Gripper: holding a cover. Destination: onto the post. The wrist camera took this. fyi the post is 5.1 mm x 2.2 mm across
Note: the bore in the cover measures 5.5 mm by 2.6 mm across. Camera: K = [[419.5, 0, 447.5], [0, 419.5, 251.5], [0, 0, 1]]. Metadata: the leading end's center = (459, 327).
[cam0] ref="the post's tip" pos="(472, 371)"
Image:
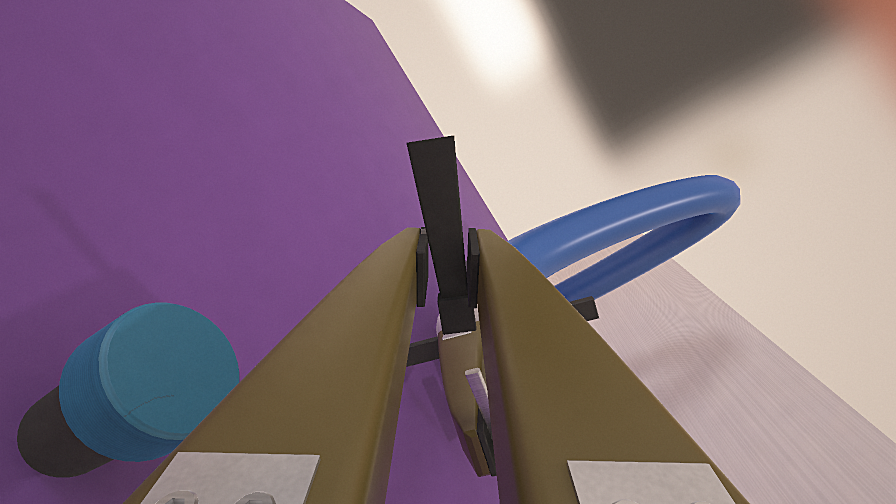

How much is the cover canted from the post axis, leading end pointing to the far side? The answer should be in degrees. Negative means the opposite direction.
-10
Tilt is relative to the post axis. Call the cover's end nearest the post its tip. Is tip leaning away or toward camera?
toward
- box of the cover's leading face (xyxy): [442, 320, 476, 335]
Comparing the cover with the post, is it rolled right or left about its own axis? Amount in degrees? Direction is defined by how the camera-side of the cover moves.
right, 3°
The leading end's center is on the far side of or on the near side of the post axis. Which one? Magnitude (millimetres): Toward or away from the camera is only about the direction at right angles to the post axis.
far side, 6.7 mm
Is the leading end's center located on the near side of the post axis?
no
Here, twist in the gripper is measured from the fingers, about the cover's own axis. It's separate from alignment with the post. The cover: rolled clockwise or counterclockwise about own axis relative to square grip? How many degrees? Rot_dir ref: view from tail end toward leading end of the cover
clockwise, 1°
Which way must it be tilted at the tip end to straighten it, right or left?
right
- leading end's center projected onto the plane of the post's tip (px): (471, 357)
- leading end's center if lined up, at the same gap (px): (460, 341)
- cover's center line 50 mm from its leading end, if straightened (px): (404, 188)
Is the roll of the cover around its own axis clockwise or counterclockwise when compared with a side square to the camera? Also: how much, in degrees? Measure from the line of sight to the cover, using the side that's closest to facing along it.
clockwise, 3°
